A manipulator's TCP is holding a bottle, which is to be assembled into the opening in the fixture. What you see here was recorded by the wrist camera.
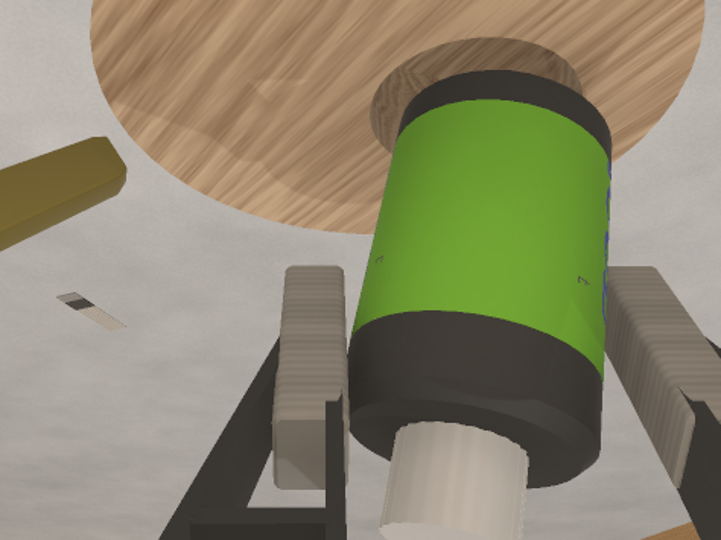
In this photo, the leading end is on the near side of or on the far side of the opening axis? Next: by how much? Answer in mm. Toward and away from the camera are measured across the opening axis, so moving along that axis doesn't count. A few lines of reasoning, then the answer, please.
Leading end at (503, 133), opening at (474, 112)
Gap along the axis ≈ 3.8 mm
Pushed straight in, it lands at (501, 116)
Its miss has a component of 7.6 px to the far side
Scale that way ≈ 3.76 px/mm
Offset = 7.6 / 3.76 = 2.0 mm
Answer: 2.0 mm to the far side
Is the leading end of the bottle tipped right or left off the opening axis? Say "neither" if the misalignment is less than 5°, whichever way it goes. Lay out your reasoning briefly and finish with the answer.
Leading end at (503, 133)
50 mm back along its center line: (464, 426)
If it were straight, that would be at (550, 436)
The difference has a component of 84.3 px left
At about 7.79 px/mm, that's 84.3 / 7.79 = 10.8 mm
Its rear end leans asin(10.8 / 50) = 12° that way, so its leading end points right
Answer: Right
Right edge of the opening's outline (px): (582, 95)
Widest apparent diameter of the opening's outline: 214 px
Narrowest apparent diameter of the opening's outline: 133 px
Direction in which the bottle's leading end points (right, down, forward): [0.22, -0.79, 0.57]
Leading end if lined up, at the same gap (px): (477, 129)
